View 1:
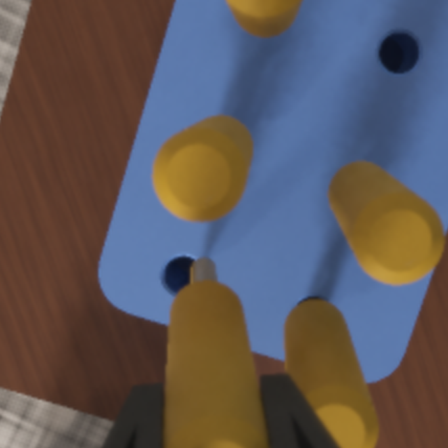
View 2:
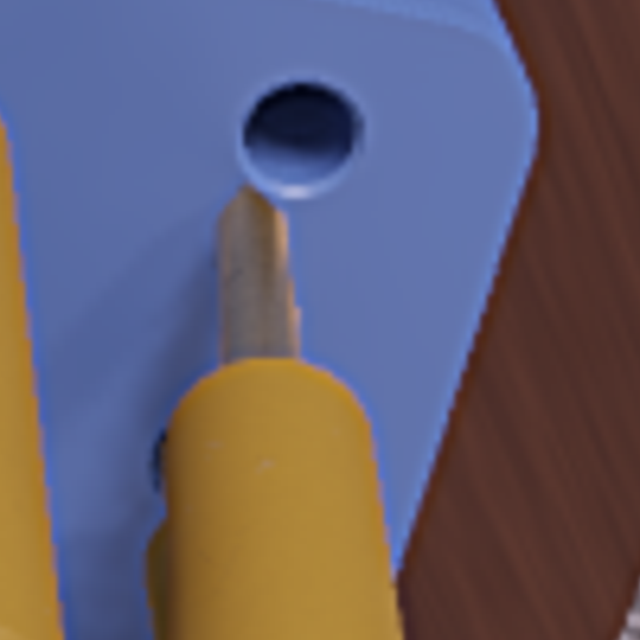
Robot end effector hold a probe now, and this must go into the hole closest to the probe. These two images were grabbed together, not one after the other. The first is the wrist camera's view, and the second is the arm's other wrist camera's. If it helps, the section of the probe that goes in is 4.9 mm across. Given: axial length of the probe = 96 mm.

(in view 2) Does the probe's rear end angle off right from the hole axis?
No
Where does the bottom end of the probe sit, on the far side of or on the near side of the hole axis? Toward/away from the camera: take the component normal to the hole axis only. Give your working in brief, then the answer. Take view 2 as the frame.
Tip at (247, 187), hole at (300, 139)
Gap along the axis ≈ 0.2 mm
Pushed straight in, it lands at (246, 185)
Its miss has a component of 30.9 px to the far side
Scale that way ≈ 13.02 px/mm
Offset = 30.9 / 13.02 = 2.4 mm
Final answer: Far side
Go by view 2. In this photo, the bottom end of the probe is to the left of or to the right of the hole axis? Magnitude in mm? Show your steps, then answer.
Tip at (247, 187), hole at (300, 139)
Gap along the axis ≈ 0.2 mm
Pushed straight in, it lands at (246, 185)
Its miss has a component of 64.2 px left
Scale that way ≈ 14.63 px/mm
Offset = 64.2 / 14.63 = 4.4 mm
Final answer: 4.4 mm left
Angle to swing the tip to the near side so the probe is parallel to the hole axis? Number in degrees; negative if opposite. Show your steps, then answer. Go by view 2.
Tip at (247, 187)
50 mm back along its center line: (278, 563)
If it were straight, that would be at (354, 614)
The difference has a component of 65.7 px to the near side
At about 14.86 px/mm, that's 65.7 / 14.86 = 4.4 mm
Its rear end leans asin(4.4 / 50) = 5° that way, so its tip points to the far side
Final answer: 5
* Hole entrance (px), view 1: (183, 275)
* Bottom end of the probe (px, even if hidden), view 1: (203, 260)
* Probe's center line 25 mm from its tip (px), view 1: (205, 295)
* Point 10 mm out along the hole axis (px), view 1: (178, 285)
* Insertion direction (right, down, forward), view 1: [-0.03, -0.18, 0.98]
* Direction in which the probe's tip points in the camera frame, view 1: [-0.11, -0.26, 0.96]
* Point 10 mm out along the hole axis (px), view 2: (320, 208)
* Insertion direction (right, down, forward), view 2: [-0.20, -0.56, 0.80]
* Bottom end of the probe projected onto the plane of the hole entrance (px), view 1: (203, 260)
